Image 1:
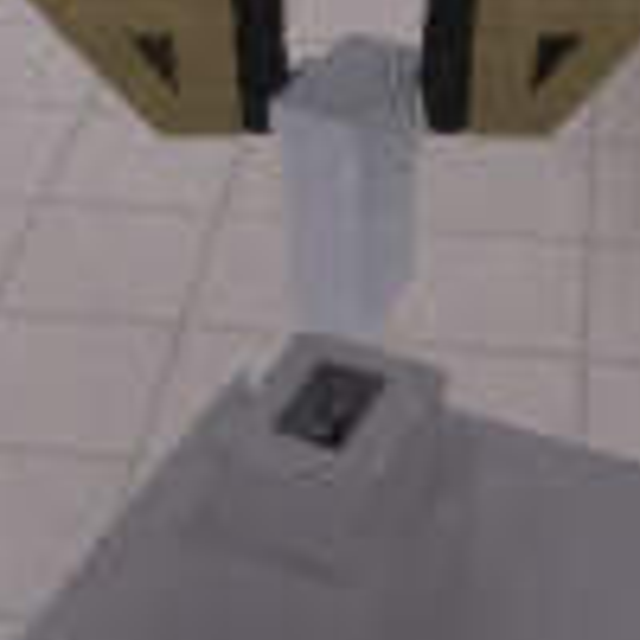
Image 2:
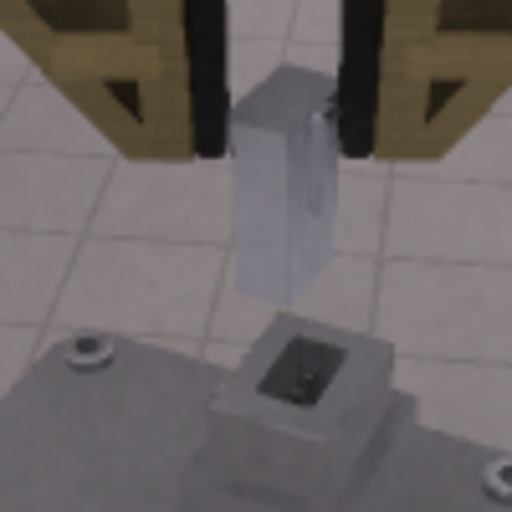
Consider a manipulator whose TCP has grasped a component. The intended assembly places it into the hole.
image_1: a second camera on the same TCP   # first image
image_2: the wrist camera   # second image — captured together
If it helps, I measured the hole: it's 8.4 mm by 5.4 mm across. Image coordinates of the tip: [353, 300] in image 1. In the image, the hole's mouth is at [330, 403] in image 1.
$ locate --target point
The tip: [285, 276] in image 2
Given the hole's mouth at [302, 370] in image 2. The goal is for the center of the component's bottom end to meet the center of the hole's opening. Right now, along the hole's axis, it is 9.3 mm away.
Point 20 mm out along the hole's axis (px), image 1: [327, 150]
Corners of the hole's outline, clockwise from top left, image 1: [321, 357], [391, 378], [340, 452], [267, 429]
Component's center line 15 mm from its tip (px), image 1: [352, 93]
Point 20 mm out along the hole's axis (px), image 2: [305, 168]
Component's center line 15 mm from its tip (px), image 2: [285, 111]
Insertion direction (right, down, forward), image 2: [0.00, 0.76, 0.65]
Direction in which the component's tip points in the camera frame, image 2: [0.00, 0.76, 0.65]
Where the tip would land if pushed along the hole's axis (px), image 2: [285, 364]
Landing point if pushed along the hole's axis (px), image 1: [353, 411]
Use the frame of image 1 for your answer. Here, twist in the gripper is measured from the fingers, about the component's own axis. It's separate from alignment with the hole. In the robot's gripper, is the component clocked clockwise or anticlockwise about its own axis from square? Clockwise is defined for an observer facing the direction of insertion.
Clockwise
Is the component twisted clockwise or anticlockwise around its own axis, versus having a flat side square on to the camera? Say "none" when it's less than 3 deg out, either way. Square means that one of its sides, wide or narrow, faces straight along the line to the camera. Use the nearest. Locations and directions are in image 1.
Clockwise
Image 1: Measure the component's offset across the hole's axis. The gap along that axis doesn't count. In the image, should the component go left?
Yes
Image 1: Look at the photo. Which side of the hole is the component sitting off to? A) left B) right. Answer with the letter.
B
